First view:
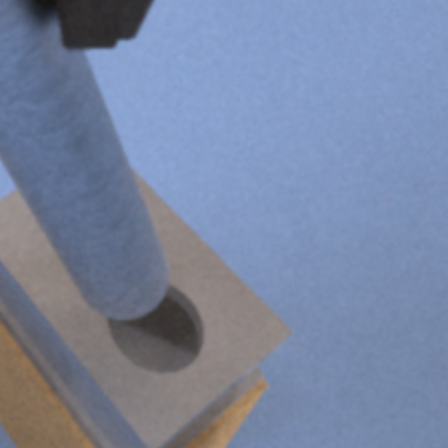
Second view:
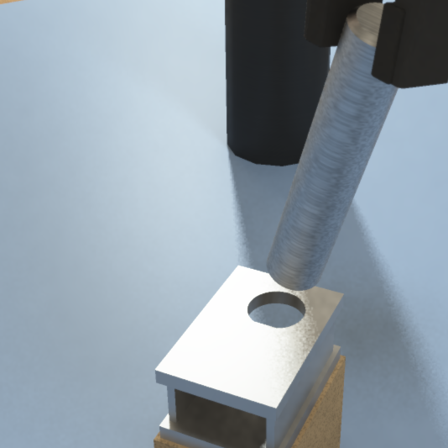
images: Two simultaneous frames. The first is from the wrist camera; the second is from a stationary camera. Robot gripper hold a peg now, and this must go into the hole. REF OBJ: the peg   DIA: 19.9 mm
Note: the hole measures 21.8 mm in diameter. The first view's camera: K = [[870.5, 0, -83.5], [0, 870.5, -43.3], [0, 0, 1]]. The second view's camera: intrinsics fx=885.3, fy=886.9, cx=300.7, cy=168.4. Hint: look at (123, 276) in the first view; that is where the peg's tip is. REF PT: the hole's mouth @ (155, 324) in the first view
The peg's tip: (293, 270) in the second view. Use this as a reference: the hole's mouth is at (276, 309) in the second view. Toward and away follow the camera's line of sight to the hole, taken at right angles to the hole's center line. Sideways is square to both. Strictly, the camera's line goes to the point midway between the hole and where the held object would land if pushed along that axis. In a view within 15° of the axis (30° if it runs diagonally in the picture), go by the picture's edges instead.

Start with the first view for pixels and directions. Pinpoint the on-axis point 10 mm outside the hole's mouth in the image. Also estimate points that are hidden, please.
(163, 305)

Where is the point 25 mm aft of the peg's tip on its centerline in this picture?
(98, 224)

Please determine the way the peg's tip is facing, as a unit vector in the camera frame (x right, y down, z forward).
[0.36, 0.65, 0.67]

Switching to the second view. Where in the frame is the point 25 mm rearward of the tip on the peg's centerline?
(309, 225)

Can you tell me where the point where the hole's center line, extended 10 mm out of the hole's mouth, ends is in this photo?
(276, 287)

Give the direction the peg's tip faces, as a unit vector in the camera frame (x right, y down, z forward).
[-0.23, 0.68, 0.69]

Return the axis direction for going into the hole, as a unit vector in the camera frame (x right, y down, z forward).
[-0.02, 0.87, 0.50]

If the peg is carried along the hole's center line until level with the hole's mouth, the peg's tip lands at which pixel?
(291, 325)

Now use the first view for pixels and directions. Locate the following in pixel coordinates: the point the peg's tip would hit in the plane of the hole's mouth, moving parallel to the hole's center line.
(109, 323)

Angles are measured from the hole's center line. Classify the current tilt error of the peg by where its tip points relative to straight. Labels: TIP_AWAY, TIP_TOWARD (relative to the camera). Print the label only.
TIP_AWAY

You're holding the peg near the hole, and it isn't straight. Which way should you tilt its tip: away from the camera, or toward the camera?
toward

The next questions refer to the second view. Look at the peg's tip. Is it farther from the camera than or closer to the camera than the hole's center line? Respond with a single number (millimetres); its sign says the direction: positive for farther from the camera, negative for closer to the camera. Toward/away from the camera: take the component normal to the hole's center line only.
-9.1
